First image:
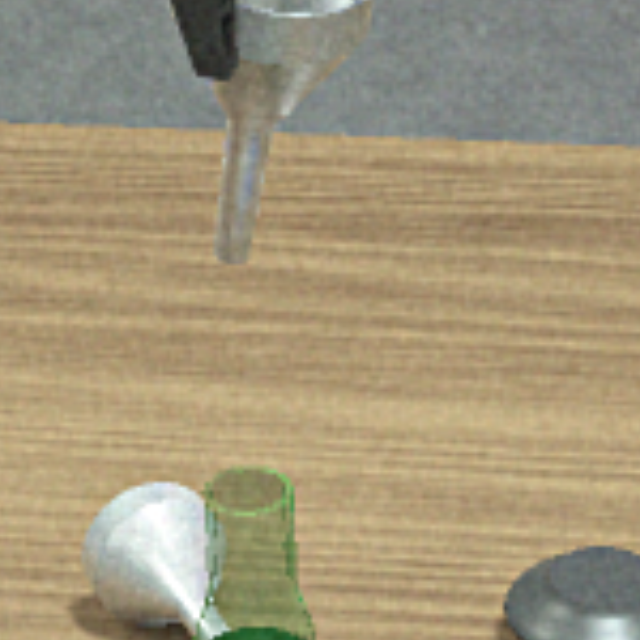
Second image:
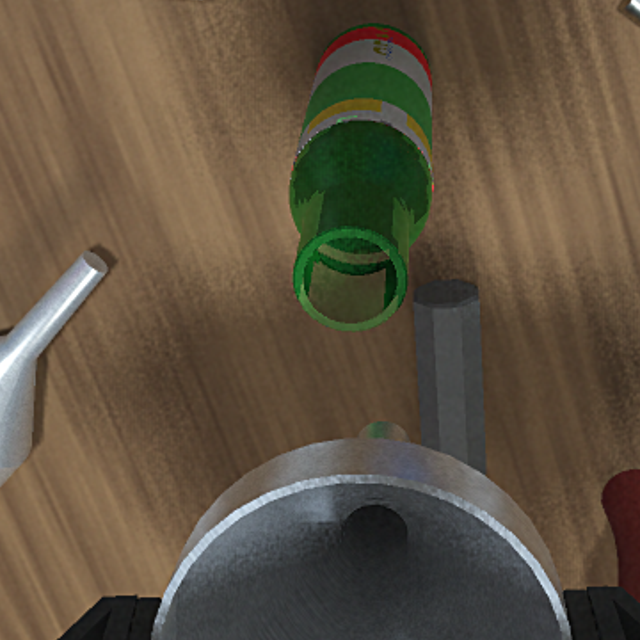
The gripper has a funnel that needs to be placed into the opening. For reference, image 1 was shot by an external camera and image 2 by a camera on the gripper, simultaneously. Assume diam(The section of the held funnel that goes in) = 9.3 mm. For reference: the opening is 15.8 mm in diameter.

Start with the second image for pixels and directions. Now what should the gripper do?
Swing the funnel's rear end 10.9 degrees away from the viewer, pivoting on its tip. Move the funnel 7 mm to the left and 3 mm away from the viewer. Then guide it straight in.

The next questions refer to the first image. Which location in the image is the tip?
(230, 254)

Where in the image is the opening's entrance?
(248, 489)

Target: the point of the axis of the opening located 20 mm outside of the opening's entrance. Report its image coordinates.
(244, 408)

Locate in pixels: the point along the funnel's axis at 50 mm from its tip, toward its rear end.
(265, 29)

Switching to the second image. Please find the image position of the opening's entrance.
(350, 280)

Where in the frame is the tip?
(382, 448)

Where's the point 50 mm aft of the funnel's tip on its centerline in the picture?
(367, 611)

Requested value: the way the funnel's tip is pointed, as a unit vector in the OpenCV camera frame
[0.02, -0.19, 0.98]

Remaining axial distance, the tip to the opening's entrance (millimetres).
60 mm

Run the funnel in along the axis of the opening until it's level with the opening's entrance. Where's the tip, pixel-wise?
(392, 269)

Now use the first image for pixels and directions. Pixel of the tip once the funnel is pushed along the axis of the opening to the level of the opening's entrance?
(242, 508)

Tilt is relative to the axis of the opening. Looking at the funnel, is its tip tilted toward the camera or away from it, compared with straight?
away

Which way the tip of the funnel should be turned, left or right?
It should be turned to the right.

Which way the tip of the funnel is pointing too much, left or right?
It points too much to the left.
